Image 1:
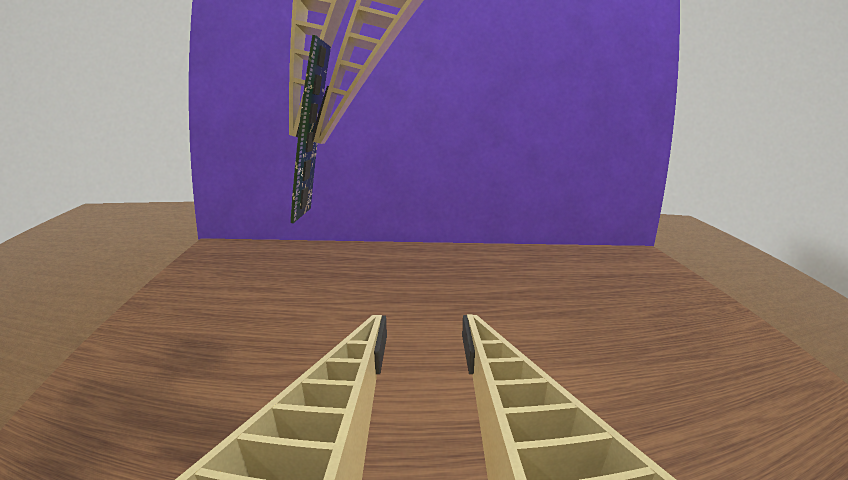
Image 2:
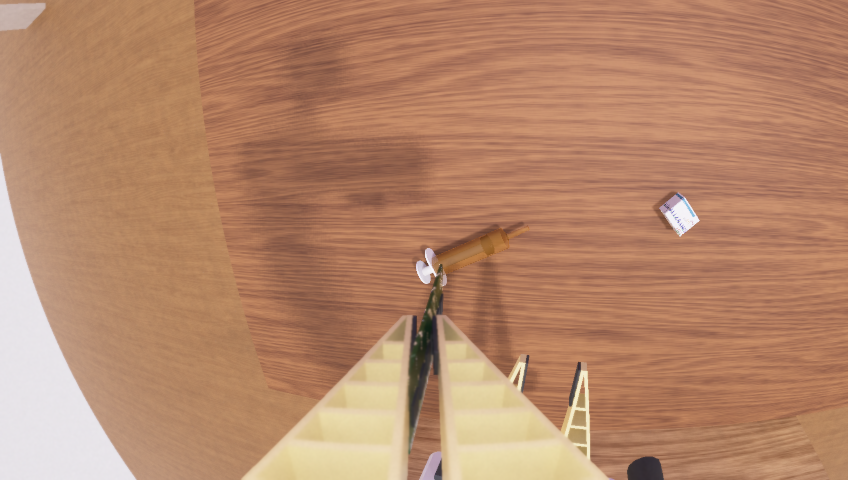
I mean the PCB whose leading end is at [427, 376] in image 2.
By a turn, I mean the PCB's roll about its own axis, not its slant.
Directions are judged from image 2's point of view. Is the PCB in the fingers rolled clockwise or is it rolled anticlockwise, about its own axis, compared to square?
clockwise
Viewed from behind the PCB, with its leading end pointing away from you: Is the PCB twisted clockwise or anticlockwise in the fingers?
clockwise
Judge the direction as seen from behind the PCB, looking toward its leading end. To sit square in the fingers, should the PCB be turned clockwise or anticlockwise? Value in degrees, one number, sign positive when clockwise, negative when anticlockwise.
-9
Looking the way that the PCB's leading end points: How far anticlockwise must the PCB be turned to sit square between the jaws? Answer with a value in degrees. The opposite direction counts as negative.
9
